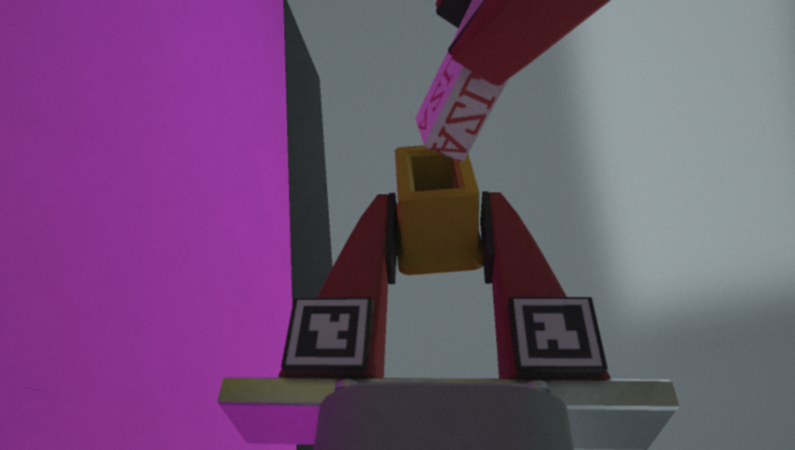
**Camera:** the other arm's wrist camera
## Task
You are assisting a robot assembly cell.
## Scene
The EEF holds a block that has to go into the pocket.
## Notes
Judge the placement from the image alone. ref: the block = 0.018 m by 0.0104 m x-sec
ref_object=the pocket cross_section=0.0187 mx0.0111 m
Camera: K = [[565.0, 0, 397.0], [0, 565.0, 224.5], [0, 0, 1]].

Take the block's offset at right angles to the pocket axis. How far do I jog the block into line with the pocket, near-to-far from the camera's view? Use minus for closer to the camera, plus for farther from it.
+3.9 mm

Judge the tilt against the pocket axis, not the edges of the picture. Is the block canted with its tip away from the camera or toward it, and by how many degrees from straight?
Tip toward the camera, 9°

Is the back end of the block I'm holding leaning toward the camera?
No.

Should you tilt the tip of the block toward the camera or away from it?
away

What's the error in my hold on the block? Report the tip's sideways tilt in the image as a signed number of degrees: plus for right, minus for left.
-28°

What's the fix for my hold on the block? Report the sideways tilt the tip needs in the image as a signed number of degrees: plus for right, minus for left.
28°

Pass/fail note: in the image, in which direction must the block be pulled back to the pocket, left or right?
Left

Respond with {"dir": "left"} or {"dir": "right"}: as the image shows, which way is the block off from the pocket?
{"dir": "right"}

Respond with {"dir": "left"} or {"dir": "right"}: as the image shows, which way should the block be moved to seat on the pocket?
{"dir": "left"}
